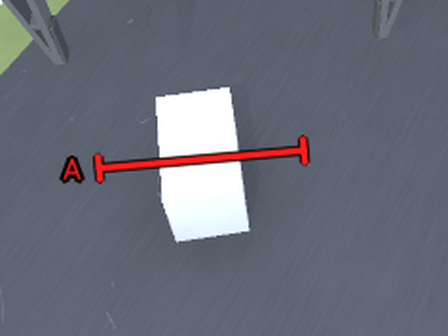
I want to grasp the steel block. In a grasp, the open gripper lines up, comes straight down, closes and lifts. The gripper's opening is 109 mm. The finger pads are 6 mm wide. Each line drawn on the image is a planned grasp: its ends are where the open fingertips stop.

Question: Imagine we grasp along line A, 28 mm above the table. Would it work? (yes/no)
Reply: yes
